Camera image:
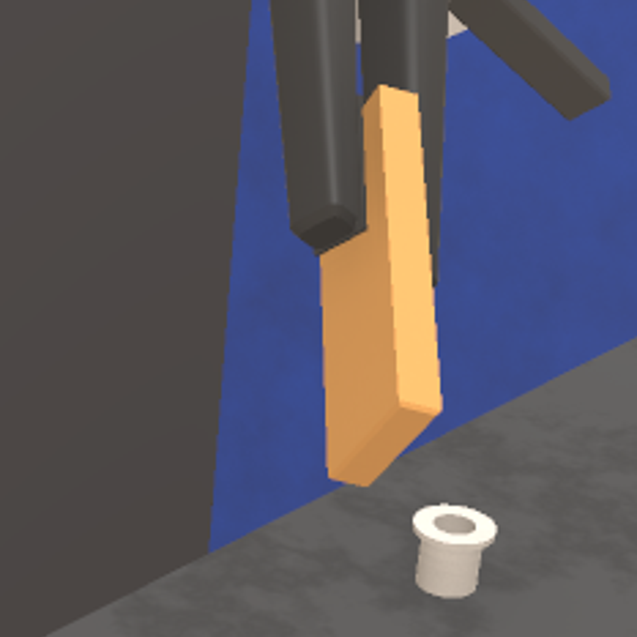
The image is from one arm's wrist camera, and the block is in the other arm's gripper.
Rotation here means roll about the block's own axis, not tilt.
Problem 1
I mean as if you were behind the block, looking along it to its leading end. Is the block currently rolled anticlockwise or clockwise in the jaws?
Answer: clockwise
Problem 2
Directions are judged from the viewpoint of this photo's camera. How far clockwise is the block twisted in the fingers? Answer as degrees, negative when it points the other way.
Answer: -26
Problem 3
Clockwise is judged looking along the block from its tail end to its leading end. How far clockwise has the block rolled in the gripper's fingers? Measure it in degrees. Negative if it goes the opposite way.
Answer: 26
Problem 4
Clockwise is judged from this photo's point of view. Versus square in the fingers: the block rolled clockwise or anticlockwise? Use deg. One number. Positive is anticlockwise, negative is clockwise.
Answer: 26
